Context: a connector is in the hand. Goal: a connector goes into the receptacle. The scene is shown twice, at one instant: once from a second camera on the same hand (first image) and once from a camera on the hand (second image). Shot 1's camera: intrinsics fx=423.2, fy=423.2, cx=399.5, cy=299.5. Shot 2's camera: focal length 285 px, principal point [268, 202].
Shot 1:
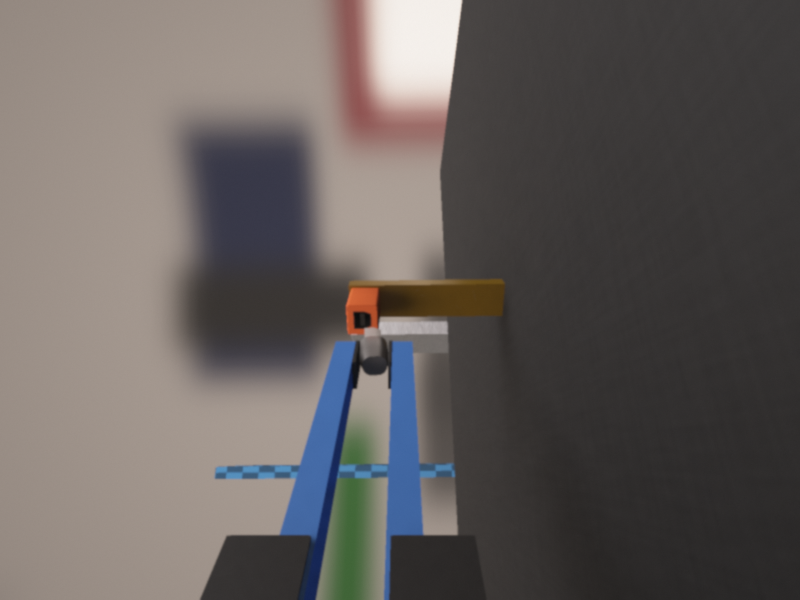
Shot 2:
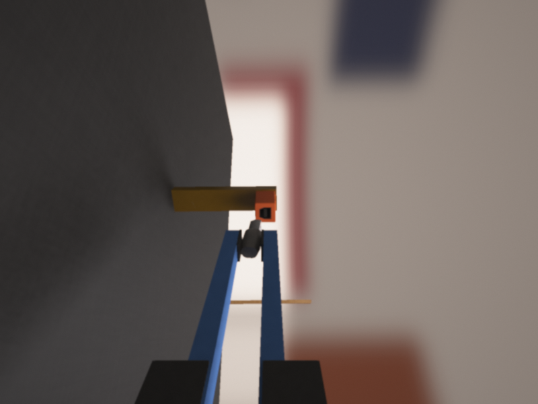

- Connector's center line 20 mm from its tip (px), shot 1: [374, 354]
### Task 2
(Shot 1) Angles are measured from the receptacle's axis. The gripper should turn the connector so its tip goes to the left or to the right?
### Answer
So the tip goes to the right.
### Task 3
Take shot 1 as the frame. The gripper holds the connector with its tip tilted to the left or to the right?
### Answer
The tip is tilted to the left.
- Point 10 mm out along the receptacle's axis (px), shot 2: [265, 219]
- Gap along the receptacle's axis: 17 mm
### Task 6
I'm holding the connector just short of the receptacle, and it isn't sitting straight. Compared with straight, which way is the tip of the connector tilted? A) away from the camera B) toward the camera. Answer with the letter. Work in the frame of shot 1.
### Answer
A
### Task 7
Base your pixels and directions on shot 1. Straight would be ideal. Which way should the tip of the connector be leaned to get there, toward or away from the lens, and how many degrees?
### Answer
Toward the lens, 5°
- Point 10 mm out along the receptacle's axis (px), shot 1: [360, 329]
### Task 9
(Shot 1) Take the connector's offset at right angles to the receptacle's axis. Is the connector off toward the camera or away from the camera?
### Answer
toward the camera
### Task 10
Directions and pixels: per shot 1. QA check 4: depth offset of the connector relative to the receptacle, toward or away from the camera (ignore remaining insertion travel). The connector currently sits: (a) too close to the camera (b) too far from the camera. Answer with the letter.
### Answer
a
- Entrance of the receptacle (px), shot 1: [362, 320]
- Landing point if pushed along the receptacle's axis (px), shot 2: [257, 213]
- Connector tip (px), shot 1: [372, 335]
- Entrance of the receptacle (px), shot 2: [265, 213]
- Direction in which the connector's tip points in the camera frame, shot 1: [-0.09, -0.30, 0.95]
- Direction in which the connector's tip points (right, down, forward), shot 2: [0.09, -0.47, 0.88]
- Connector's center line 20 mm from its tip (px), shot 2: [251, 242]
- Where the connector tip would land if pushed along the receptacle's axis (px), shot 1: [374, 319]
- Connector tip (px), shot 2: [256, 224]
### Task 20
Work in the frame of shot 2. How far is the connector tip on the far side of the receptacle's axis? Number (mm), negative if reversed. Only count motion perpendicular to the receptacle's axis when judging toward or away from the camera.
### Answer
0
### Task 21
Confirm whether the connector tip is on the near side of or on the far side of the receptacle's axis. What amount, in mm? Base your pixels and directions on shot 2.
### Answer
0 mm
